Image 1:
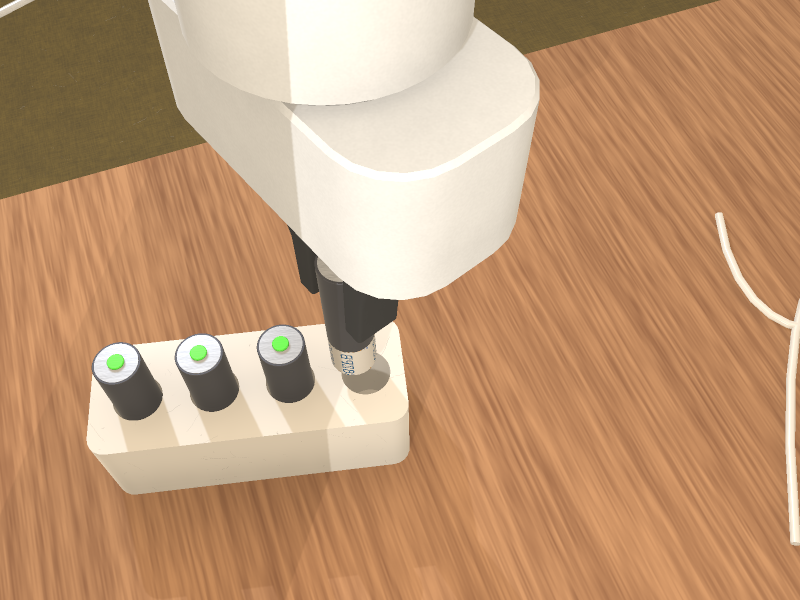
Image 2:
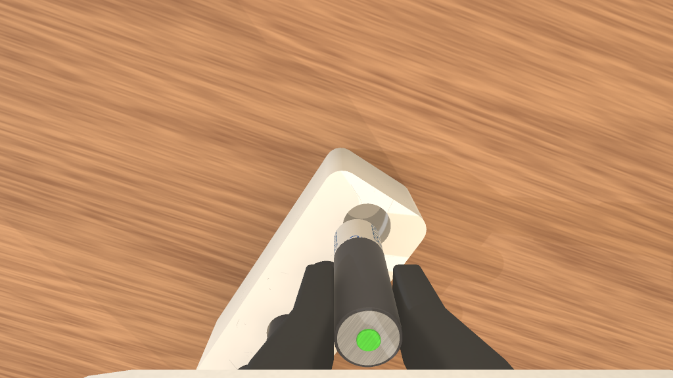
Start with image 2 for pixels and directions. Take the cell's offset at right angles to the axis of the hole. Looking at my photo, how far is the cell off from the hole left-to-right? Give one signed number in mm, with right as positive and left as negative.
-4.8 mm

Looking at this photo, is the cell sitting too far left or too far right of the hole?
It's sitting too far left.

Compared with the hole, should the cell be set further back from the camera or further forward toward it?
Further forward

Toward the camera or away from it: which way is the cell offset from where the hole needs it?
Away

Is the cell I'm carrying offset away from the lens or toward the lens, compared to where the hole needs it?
It's offset away from the lens.
